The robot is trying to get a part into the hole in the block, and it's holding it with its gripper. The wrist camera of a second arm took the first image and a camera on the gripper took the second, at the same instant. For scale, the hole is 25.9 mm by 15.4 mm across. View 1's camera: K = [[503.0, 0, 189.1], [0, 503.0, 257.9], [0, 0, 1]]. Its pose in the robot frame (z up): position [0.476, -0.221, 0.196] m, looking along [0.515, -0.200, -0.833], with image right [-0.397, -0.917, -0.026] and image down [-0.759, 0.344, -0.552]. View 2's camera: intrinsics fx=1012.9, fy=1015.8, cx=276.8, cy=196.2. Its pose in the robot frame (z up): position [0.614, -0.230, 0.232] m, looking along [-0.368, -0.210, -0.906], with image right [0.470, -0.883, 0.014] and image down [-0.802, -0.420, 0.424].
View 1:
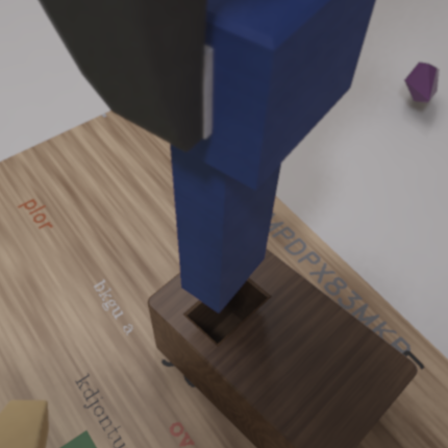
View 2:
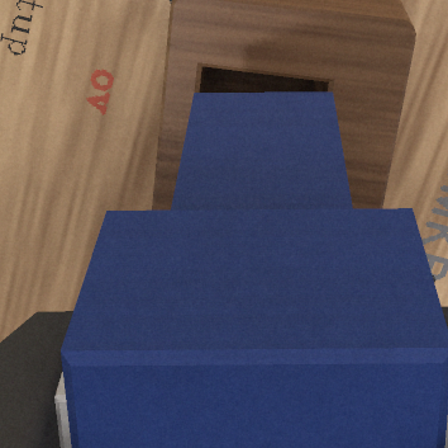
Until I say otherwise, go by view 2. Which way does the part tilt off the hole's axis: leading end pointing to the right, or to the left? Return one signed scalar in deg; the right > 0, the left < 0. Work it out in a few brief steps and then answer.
Leading end at [263, 129]
50 mm back along its center line: [262, 258]
If it were straight, that would be at [264, 256]
The difference has a component of 2.3 px to the left
At about 6.99 px/mm, that's 2.3 / 6.99 = 0.3 mm
Its rear end leans asin(0.3 / 50) = 0° that way
Answer: 0

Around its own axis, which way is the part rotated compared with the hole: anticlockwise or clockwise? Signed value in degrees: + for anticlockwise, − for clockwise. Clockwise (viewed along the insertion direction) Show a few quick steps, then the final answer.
Across its leading end, its midline runs from [199, 129] to [328, 128]
Matched to the hole, that would run from [199, 121] to [327, 137]
So it's rolled about 8° anticlockwise
Answer: +8

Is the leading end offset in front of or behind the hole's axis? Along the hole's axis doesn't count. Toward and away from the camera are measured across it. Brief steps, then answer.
View 2: leading end at [263, 129], hole at [261, 111]
View 1: leading end at [223, 274], hole at [227, 305]
Let g be the gap along the axis, d the offset away from view 2's camera, and s the offset to the right in view 2
s ≈ 0.6 mm
In view 2 it looks 3.3 mm out along the axis: 0.35 g + 0.94 d = 3.3
In view 1 it looks 10.1 mm out along the axis: 0.47 g - 0.47 d + 0.74 s = 10.1
Solving: g = 17.5 mm, d = -3.0 mm
Answer: in front
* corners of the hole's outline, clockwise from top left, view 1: [186, 314], [236, 270], [268, 296], [217, 343]
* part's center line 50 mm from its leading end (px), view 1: [229, 168]
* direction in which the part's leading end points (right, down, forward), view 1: [0.03, 0.55, 0.84]
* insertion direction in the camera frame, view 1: [0.03, 0.55, 0.83]
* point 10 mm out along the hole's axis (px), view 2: [260, 129]
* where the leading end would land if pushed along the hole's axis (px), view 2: [263, 98]
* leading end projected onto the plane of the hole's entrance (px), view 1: [222, 299]

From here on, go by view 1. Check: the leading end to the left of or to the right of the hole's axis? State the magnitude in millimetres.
left, 2.1 mm

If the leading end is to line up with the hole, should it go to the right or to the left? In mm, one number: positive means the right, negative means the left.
+2.1
